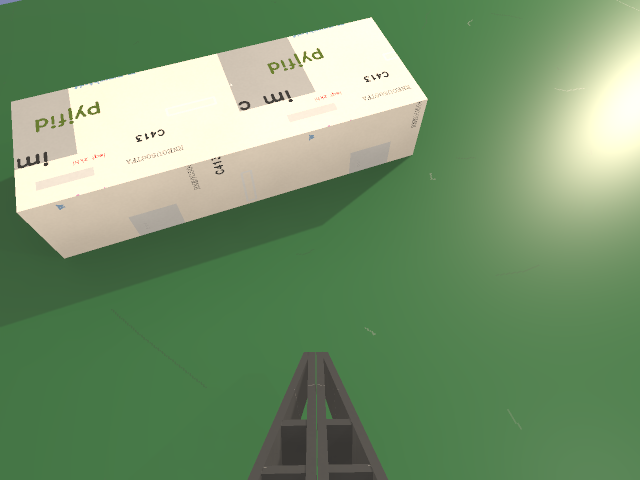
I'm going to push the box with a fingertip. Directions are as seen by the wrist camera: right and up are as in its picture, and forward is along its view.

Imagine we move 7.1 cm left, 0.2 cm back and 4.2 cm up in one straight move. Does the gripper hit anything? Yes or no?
No

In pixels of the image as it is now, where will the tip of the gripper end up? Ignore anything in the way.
[0, 182]

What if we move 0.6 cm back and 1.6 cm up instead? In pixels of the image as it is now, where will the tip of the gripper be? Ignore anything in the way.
[315, 302]

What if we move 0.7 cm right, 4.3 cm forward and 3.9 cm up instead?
[339, 211]

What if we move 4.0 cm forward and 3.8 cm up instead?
[317, 213]
